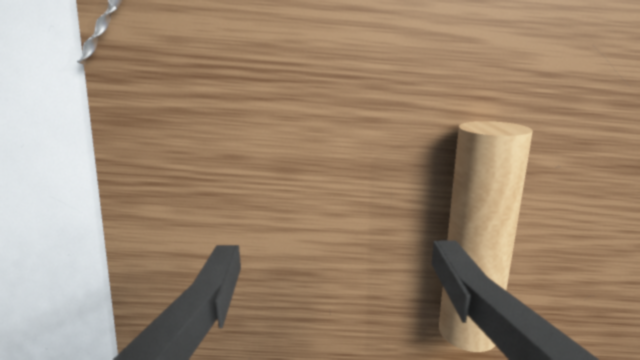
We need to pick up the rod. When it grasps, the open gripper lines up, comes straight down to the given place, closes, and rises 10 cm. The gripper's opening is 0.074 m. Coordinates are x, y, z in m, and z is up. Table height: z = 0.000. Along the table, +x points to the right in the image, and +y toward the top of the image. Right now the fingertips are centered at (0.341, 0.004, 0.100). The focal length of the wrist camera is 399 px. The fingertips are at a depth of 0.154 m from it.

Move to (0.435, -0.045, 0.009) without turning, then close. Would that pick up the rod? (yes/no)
yes

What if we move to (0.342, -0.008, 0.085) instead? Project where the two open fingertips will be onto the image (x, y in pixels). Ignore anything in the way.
(250, 263) and (422, 260)

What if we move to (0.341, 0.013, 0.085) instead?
(244, 218) and (424, 215)

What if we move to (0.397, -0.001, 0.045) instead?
(367, 210) and (508, 207)

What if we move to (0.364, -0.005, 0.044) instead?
(304, 216) and (444, 213)

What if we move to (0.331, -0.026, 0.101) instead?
(220, 323) and (402, 318)

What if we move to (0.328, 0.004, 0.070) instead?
(224, 223) and (386, 220)

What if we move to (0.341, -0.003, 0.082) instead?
(248, 249) and (419, 246)

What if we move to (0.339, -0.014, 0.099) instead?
(237, 295) and (422, 291)
